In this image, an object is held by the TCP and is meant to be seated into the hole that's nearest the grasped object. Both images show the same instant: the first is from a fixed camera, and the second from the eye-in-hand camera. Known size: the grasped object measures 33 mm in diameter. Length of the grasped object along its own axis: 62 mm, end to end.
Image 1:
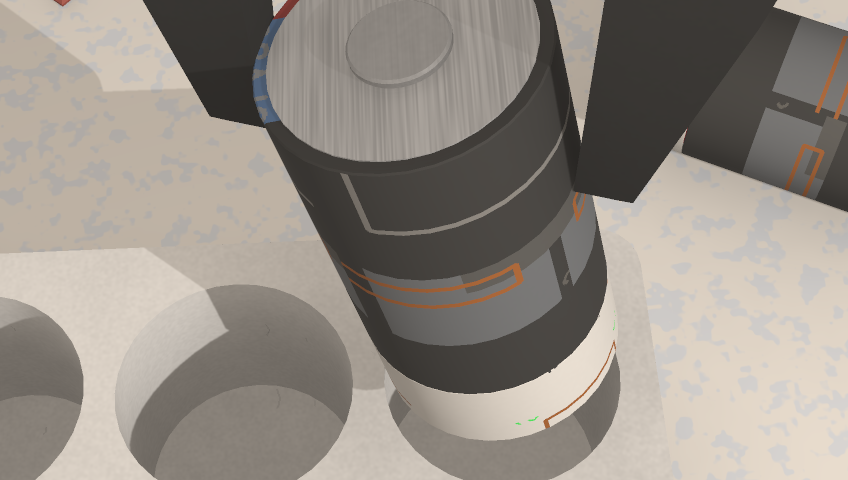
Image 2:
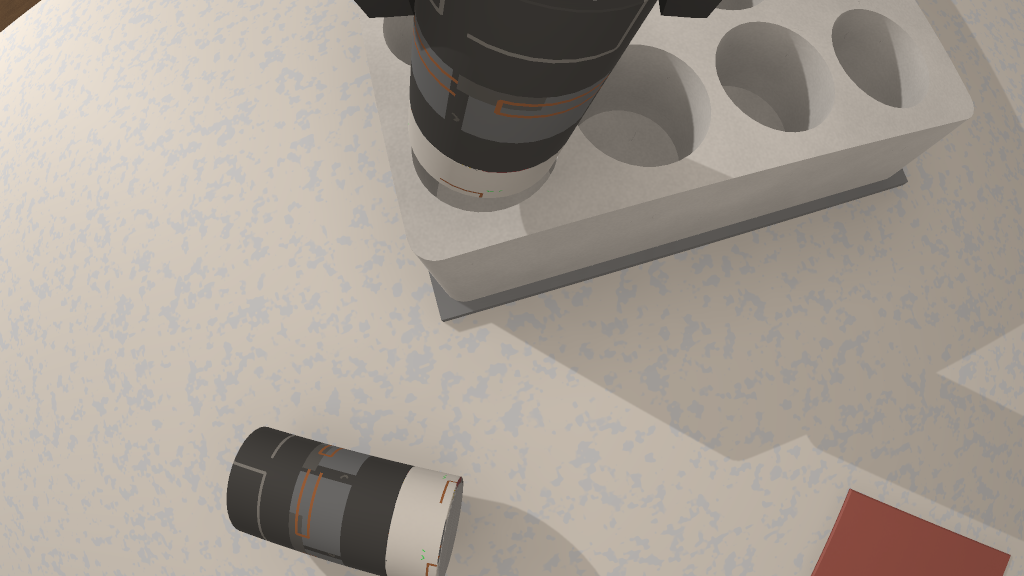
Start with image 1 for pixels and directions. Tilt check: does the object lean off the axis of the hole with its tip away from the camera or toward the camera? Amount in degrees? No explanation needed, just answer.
toward, 1.3°

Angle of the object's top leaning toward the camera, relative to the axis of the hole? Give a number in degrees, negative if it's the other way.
-1.3

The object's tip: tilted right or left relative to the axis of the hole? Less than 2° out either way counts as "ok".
right

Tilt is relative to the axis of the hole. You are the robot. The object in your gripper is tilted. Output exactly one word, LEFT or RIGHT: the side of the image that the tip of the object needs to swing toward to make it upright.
LEFT

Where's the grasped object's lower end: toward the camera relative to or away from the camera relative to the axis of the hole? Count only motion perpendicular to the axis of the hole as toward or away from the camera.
away

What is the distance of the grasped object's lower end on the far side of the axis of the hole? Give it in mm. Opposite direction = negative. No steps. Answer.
+1
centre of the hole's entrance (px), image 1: x=502, y=375
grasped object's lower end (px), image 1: x=500, y=334
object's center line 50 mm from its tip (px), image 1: x=423, y=112
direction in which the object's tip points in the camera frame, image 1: [0.22, 0.55, 0.81]
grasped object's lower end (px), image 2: x=485, y=127
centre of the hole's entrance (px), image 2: x=484, y=142
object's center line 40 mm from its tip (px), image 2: x=522, y=10
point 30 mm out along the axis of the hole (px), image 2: x=470, y=71
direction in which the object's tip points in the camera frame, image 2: [-0.20, 0.21, 0.96]
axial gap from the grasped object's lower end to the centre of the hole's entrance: 10 mm
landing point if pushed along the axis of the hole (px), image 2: x=489, y=147
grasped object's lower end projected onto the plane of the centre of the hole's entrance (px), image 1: x=497, y=366

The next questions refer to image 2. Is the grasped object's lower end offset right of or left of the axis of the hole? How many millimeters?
right, 1 mm

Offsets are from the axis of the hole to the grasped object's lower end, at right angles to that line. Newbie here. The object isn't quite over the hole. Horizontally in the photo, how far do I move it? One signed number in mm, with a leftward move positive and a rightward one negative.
+1 mm
